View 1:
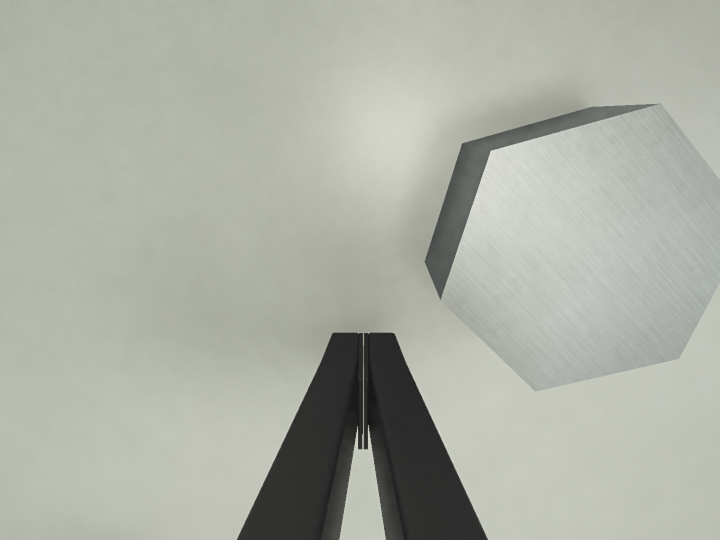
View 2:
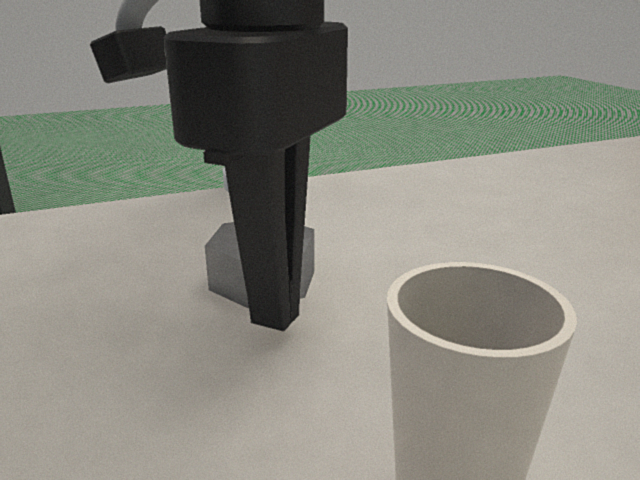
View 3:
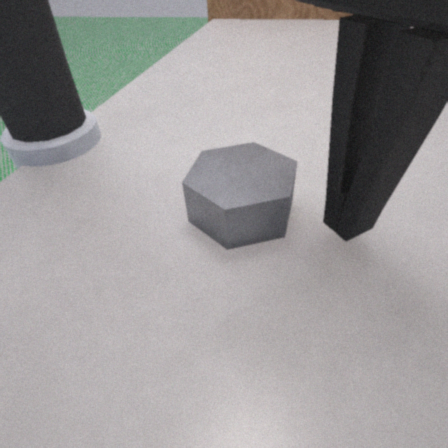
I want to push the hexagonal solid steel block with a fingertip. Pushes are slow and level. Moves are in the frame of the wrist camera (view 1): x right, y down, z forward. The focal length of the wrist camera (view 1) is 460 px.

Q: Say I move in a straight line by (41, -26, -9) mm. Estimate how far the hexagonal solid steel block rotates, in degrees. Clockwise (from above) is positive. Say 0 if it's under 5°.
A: 0

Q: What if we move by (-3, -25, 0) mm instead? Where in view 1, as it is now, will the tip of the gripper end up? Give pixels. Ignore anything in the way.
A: (353, 291)
